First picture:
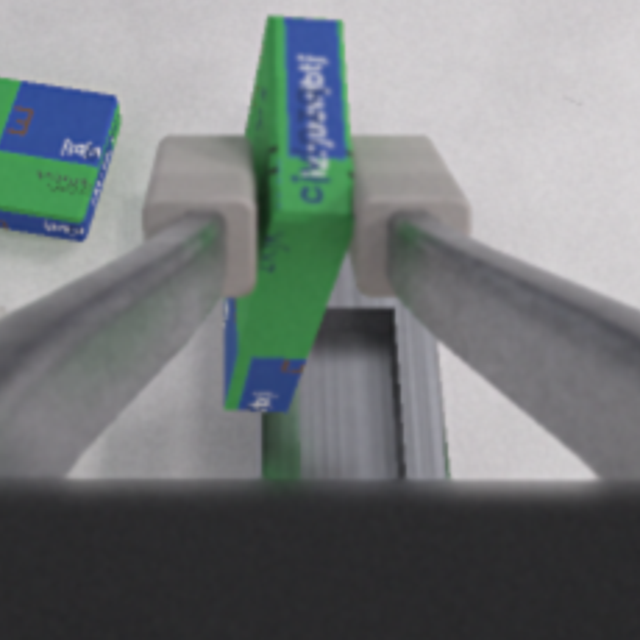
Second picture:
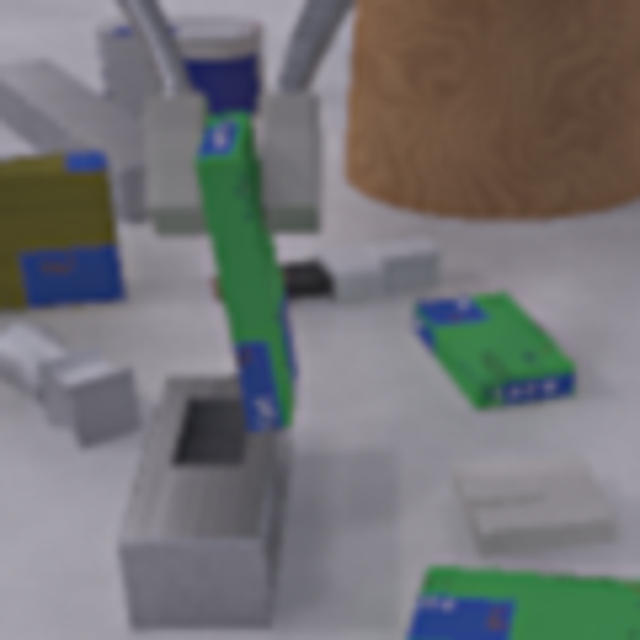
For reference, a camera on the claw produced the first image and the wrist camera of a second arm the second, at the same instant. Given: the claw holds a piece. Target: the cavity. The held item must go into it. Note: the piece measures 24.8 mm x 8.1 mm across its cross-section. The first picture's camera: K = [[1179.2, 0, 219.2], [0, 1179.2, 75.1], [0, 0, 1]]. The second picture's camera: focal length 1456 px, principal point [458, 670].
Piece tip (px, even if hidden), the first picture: [254, 322]
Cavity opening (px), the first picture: [350, 411]
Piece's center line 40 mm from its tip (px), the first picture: [296, 161]
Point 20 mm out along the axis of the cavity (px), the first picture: [363, 351]
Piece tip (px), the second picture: [275, 402]
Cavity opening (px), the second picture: [214, 430]
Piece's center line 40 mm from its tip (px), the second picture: [234, 191]
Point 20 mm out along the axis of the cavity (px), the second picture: [204, 334]
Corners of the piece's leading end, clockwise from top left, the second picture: [261, 378], [295, 374], [290, 427], [254, 432]
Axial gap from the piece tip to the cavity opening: 9.7 mm
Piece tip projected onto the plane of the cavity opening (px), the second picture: [279, 448]
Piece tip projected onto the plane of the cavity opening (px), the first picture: [253, 352]
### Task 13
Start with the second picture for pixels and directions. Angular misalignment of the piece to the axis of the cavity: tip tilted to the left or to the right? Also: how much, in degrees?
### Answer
Right, 6 degrees
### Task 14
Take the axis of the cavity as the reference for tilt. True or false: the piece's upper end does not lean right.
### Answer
true
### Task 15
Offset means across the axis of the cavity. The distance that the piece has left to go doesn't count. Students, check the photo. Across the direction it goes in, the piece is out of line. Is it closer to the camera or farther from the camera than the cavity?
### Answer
Closer
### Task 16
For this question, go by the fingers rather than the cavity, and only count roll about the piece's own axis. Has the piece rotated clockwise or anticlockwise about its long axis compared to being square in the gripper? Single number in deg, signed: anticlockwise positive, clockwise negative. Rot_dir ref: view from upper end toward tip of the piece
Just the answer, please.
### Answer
0
